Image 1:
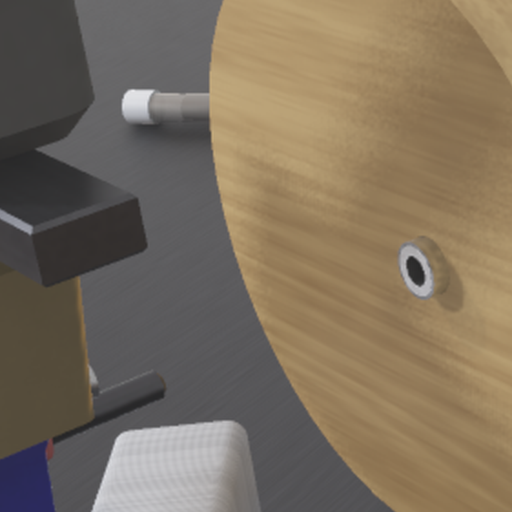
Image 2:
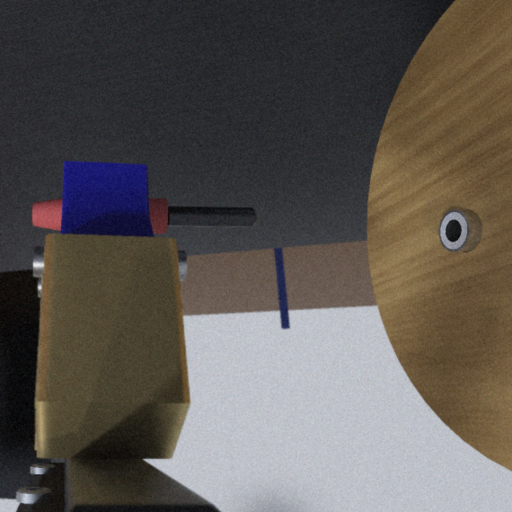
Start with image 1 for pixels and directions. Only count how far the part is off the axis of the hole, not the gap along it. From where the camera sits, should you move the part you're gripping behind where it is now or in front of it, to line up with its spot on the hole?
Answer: In front

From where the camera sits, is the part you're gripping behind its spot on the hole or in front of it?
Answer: Behind

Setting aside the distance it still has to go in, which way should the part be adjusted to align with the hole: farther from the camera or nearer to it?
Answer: Nearer

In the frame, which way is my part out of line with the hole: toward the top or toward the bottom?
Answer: bottom

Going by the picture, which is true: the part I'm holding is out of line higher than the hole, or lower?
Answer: lower
